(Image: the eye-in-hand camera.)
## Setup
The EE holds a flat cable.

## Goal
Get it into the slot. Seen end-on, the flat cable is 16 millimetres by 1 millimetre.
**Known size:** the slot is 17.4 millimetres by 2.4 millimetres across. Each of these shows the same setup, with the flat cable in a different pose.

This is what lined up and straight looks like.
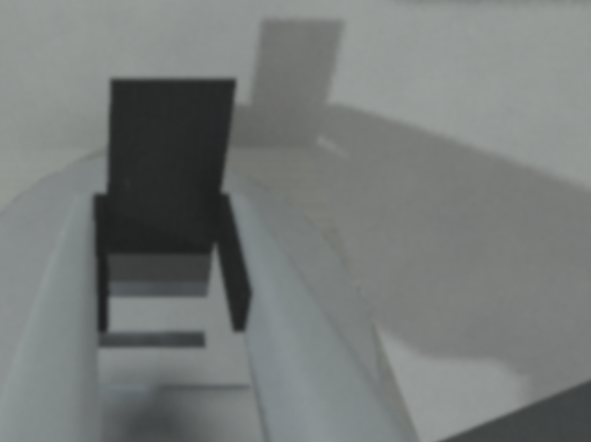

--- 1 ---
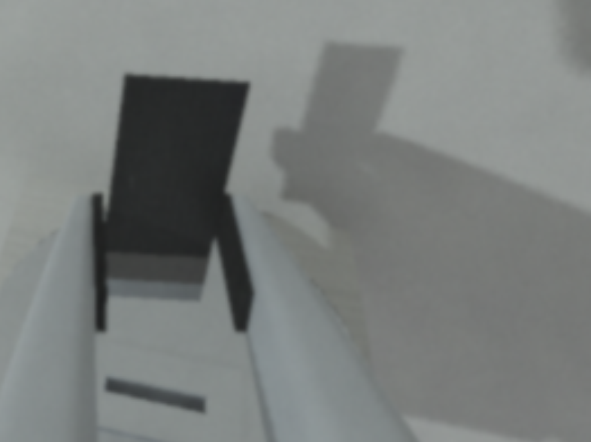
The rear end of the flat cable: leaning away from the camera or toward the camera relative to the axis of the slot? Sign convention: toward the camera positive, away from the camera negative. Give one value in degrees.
-1

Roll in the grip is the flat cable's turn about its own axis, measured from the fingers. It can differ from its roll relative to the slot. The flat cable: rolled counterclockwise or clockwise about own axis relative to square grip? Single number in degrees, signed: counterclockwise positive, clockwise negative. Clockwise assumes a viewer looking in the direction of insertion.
-1

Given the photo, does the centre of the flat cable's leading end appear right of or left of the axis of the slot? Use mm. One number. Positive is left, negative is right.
3.2

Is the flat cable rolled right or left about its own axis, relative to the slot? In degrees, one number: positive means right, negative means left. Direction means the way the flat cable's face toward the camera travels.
10

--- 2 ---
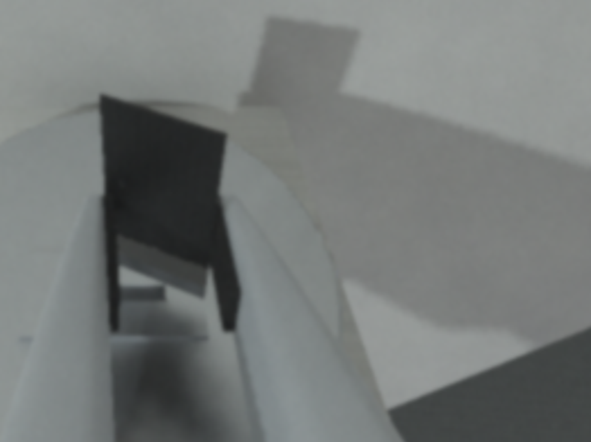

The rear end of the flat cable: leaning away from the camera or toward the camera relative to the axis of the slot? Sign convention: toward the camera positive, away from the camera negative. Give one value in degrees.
9

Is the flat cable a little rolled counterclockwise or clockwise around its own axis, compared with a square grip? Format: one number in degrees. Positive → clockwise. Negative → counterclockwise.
24

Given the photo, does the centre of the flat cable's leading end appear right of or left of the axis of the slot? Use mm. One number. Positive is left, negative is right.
-6.8

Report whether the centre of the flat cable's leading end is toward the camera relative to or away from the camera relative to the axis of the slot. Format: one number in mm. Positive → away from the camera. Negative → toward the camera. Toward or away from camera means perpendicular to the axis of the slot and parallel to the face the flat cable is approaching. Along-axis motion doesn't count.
1.0

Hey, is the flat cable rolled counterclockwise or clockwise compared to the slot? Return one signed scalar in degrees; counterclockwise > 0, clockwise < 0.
-24

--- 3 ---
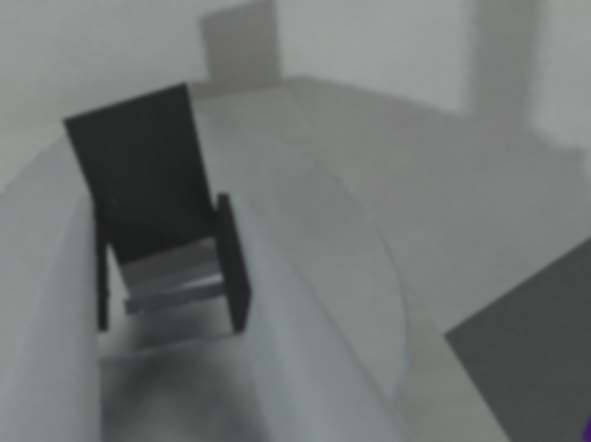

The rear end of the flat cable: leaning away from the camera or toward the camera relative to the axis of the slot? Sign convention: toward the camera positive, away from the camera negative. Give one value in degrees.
6

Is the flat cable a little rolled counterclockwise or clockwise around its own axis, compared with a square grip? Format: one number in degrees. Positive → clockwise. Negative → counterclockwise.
-10

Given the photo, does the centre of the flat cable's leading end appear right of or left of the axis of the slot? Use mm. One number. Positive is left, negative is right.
0.1

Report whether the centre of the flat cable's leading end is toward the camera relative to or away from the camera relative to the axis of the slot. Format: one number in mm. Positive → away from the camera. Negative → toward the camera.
0.0

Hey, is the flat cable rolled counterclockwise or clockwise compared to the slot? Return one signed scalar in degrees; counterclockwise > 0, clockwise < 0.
0

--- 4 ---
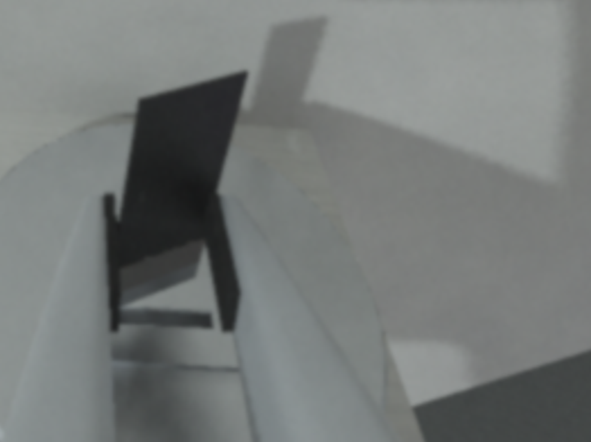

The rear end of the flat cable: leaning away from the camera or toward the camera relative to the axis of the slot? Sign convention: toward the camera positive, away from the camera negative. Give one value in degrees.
-1

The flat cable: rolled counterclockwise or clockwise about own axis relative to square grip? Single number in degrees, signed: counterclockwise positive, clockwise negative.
24

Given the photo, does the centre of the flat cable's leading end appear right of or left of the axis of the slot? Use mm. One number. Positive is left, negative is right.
2.2

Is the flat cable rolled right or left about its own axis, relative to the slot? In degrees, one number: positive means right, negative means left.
24

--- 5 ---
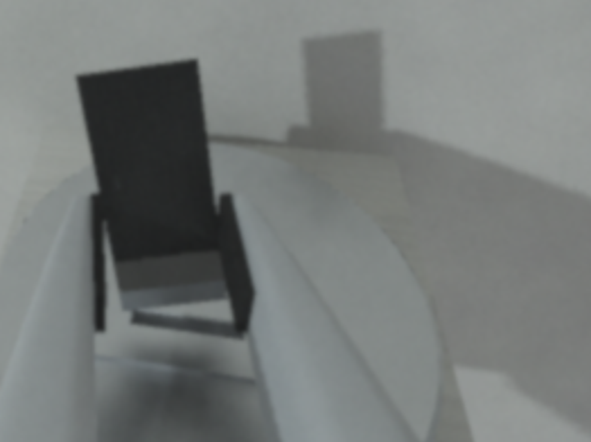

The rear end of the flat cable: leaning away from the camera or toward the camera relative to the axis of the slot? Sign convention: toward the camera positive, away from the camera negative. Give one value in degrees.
-3

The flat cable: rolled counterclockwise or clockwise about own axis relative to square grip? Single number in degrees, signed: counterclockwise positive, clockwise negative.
0

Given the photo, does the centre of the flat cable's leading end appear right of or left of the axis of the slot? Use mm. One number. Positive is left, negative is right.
1.9

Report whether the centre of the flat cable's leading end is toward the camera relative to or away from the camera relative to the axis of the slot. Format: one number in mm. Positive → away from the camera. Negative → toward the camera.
-0.7

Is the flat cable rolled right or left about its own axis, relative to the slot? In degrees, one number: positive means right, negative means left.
11

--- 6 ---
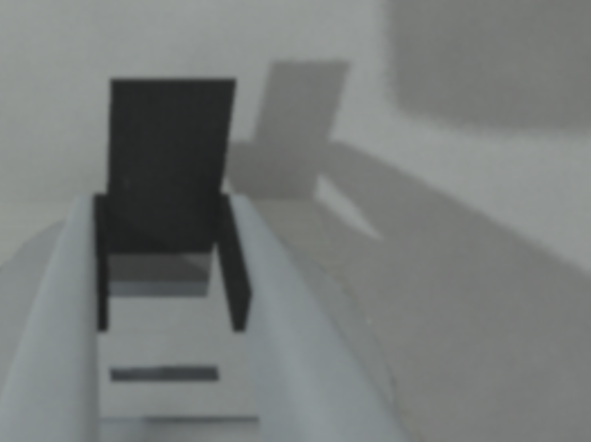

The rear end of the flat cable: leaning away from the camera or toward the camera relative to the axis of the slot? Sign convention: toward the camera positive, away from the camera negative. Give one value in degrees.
9

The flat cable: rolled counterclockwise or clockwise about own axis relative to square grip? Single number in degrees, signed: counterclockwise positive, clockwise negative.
0

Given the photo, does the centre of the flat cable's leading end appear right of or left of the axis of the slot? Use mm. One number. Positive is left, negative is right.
2.0

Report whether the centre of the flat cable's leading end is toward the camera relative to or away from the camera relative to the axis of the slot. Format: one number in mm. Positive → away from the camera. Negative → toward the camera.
0.5

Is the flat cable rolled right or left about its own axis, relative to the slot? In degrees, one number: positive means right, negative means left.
-1

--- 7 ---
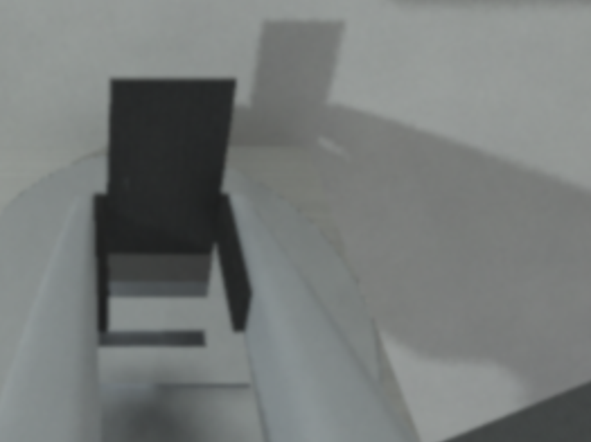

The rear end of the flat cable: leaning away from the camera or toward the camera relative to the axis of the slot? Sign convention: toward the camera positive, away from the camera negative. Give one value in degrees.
0

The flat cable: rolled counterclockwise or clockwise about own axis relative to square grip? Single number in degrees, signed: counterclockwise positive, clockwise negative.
0

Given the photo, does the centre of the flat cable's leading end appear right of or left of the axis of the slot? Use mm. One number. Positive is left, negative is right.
0.0

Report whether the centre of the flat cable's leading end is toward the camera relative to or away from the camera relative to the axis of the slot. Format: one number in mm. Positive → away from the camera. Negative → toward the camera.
-0.1

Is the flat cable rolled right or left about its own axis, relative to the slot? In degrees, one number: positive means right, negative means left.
0
